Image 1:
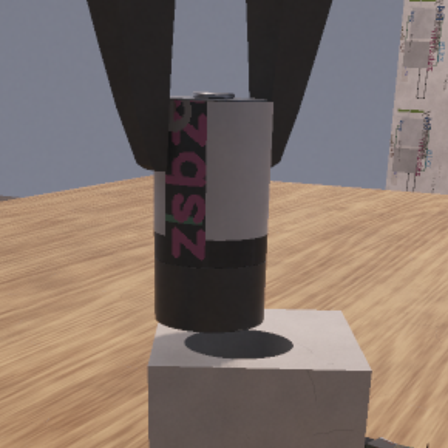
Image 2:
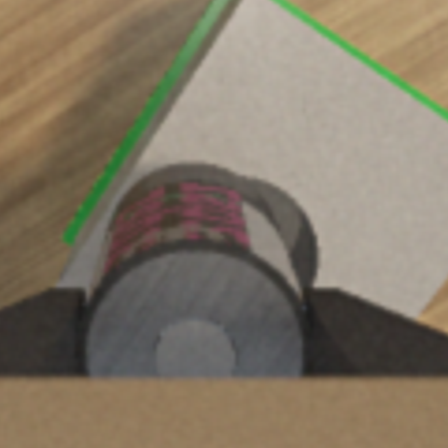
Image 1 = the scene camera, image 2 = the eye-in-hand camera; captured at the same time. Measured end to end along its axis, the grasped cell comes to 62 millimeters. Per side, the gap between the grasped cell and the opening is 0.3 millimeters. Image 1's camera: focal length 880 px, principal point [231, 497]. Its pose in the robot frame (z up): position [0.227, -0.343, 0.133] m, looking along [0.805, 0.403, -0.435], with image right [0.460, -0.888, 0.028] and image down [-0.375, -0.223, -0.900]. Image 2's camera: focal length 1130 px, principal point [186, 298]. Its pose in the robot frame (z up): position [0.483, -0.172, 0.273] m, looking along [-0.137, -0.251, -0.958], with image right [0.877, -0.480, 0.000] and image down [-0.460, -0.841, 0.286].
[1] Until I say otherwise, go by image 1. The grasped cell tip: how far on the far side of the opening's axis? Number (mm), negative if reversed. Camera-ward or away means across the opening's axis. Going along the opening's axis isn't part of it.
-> -1
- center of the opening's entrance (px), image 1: [238, 343]
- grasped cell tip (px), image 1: [209, 319]
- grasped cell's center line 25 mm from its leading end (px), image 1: [210, 234]
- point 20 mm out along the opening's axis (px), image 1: [240, 277]
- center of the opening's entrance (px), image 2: [233, 259]
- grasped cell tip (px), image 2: [192, 248]
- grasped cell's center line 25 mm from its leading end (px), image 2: [193, 284]
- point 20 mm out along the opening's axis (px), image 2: [238, 287]
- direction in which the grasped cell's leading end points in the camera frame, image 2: [0.00, -0.29, 0.96]
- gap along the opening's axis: 8 mm
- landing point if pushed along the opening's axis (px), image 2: [192, 238]
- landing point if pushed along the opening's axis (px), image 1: [209, 343]
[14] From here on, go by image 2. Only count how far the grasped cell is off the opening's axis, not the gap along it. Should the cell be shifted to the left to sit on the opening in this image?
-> No
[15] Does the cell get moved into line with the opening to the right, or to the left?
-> right
